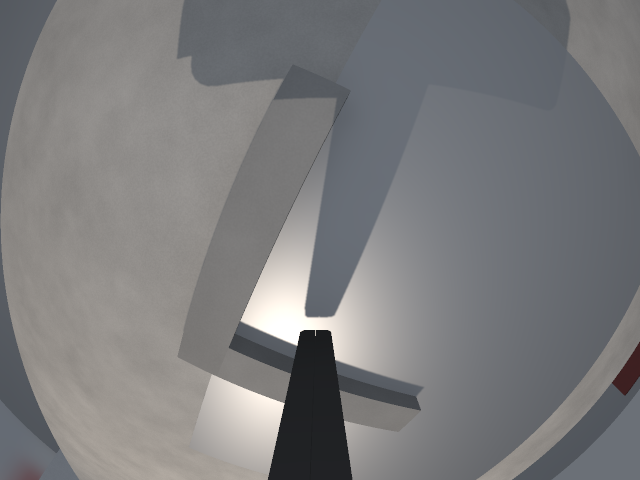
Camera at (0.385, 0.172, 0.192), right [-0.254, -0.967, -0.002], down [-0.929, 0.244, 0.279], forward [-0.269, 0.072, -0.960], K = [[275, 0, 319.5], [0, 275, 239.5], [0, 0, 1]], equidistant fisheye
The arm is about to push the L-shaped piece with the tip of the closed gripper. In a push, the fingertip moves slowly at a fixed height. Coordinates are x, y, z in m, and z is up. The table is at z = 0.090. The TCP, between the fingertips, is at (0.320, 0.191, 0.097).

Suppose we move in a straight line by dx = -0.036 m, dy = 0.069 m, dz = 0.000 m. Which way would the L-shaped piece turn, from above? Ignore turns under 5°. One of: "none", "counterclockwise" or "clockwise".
clockwise
